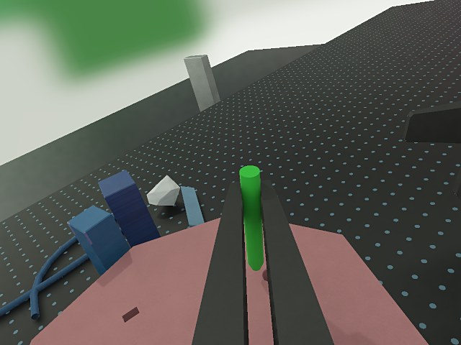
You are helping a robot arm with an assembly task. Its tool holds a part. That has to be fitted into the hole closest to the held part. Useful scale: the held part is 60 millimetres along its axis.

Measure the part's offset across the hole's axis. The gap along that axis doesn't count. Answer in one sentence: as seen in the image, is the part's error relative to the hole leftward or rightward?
Its error is leftward.

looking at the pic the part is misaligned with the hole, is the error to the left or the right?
to the left

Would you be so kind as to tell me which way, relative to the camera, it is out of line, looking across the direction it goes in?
Away from the camera

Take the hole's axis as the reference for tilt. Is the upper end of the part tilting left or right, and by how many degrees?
Right, 9 degrees

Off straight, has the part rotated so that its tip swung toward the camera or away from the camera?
Away from the camera
